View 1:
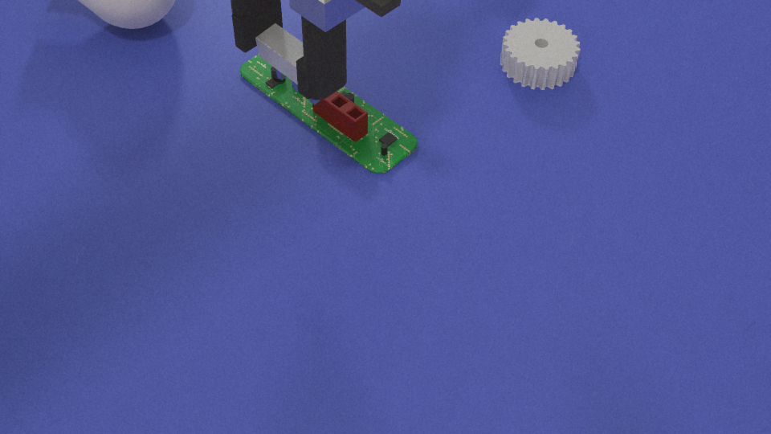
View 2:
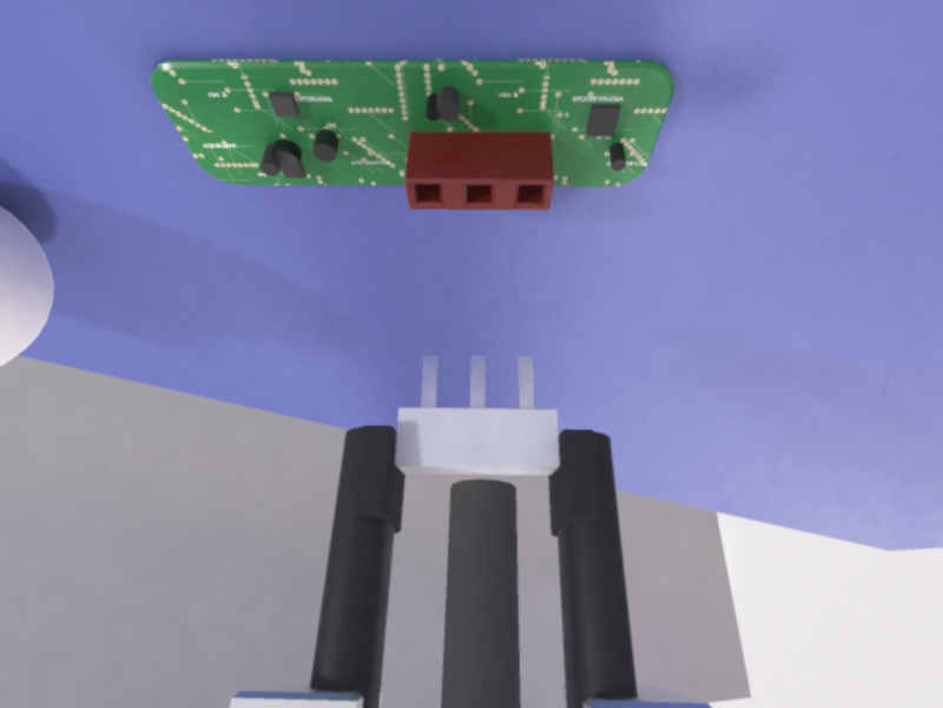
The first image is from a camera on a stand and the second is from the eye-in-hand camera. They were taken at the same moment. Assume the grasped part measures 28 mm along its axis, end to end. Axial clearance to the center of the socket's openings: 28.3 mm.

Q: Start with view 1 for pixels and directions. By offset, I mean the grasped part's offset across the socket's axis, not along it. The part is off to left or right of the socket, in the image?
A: Left
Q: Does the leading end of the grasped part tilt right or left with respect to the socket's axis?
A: right
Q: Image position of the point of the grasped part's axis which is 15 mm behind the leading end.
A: [294, 67]
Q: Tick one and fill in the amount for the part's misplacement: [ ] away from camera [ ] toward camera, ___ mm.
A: Toward camera, 18.6 mm
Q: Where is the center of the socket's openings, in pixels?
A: [339, 101]
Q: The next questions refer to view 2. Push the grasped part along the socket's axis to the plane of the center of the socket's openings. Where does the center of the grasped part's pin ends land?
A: [479, 268]
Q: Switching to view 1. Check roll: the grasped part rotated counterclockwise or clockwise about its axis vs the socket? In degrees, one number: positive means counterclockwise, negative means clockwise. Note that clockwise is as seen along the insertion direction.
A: -1
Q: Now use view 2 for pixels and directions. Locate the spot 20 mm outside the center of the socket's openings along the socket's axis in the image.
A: [477, 266]
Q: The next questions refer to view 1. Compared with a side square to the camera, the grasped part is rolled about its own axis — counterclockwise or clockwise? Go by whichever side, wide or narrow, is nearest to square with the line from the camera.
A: counterclockwise
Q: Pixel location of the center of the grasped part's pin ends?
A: [298, 88]
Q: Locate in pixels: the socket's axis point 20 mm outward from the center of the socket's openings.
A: [338, 73]
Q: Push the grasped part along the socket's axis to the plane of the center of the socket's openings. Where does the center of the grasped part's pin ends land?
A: [301, 128]
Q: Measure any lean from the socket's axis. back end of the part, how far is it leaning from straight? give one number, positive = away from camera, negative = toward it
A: -4°
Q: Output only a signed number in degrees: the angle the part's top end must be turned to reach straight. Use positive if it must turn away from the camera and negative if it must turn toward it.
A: 4
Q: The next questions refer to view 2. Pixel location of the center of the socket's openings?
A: [479, 196]
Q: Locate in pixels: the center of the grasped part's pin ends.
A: [477, 358]
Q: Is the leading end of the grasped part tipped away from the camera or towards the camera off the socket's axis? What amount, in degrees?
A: 6 degrees towards
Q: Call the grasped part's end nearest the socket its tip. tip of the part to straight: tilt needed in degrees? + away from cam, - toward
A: +6°
